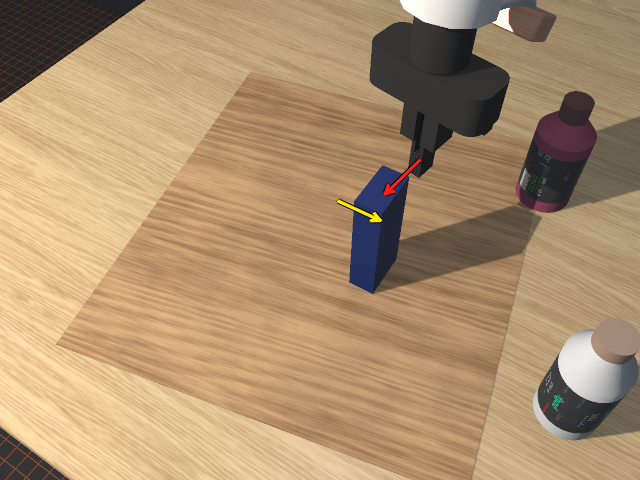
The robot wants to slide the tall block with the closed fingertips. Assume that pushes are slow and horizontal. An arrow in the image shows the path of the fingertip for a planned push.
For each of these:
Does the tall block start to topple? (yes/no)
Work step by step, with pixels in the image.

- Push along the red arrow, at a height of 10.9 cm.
Center of mass: (377, 232)
Path: (419, 160) to (385, 193)
The push is 10.9 cm up, and the edge of the base is 2.6 cm past the center of mass.
Tipping takes table friction over about 0.2, and most tables have more.
Answer: yes
